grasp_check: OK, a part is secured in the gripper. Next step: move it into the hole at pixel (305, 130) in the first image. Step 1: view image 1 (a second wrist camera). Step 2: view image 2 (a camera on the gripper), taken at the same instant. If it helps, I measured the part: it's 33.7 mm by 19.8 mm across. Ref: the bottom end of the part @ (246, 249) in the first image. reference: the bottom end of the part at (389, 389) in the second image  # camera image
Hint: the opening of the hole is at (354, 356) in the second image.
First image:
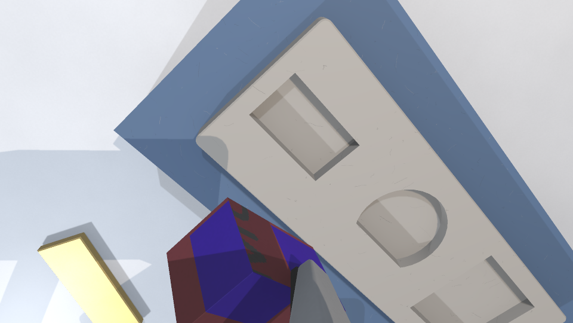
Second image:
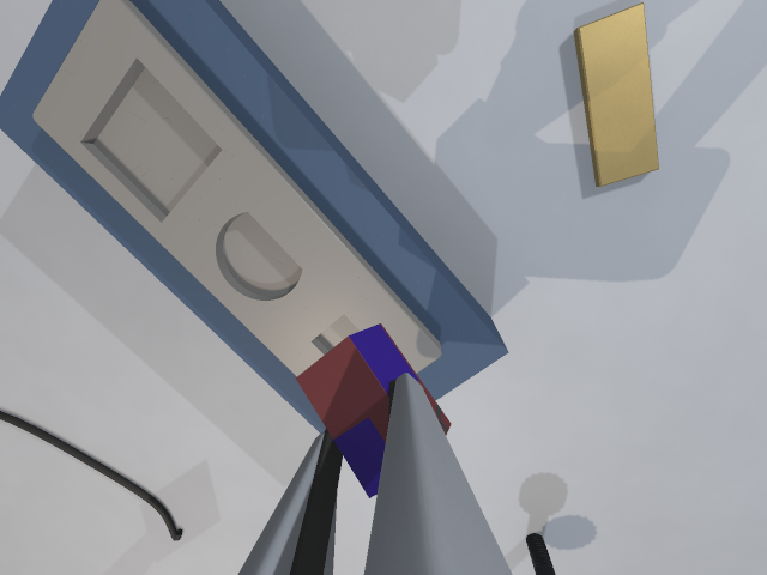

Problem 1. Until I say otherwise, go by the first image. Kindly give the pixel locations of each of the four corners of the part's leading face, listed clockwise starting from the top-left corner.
(166, 252), (227, 196), (312, 246), (260, 289)
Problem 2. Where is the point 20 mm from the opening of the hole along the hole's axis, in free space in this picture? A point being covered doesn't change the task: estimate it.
(313, 154)
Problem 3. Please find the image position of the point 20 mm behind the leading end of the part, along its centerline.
(271, 321)
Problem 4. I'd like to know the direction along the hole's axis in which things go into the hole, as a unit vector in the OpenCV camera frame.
[-0.05, -0.42, 0.90]
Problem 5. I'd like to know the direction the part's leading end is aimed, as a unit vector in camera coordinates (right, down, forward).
[-0.34, -0.60, 0.73]
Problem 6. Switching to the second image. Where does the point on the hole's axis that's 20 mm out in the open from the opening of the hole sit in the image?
(344, 382)
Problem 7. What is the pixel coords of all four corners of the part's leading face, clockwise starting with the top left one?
(335, 358), (381, 323), (451, 423), (398, 455)
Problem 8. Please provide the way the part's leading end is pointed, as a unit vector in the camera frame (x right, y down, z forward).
[0.38, -0.05, 0.92]
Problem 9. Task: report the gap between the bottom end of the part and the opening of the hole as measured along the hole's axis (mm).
44 mm
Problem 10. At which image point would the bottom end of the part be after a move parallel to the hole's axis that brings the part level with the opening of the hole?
(398, 326)
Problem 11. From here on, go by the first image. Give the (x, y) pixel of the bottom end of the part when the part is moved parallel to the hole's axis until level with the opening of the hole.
(250, 171)
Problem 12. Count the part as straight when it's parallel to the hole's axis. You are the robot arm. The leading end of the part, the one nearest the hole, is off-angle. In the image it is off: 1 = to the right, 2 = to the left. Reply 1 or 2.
2
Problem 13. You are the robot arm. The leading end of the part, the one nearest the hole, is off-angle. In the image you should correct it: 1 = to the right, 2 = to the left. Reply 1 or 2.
1
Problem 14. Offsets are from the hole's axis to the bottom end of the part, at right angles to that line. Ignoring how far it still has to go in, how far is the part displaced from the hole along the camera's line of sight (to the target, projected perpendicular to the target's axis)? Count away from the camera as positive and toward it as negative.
+13 mm
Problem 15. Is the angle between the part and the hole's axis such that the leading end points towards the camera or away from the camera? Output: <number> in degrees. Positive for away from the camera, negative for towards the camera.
-15
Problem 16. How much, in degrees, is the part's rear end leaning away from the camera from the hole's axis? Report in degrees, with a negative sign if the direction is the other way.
+15
